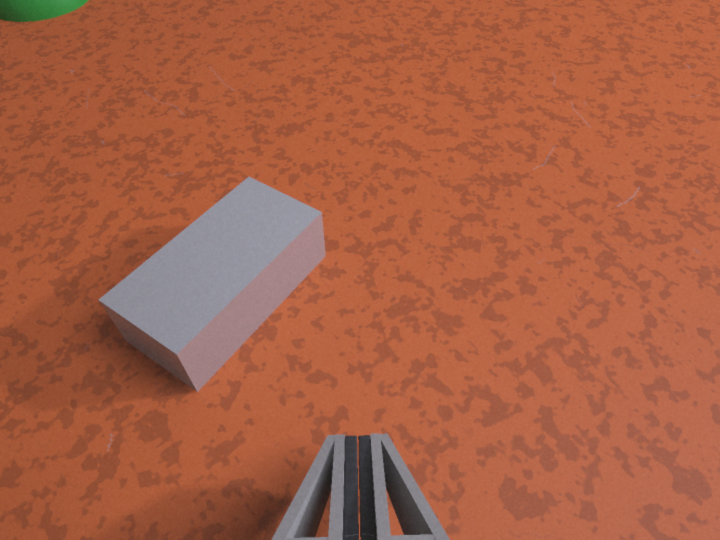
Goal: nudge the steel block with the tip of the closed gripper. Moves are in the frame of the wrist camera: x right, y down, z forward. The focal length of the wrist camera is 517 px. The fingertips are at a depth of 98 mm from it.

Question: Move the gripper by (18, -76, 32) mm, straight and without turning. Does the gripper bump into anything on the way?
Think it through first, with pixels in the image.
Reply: Path of the gripper's tip: (357, 451) to (431, 105)
Height above the table: 13 mm to 36 mm
Nothing is in the way.
Answer: No
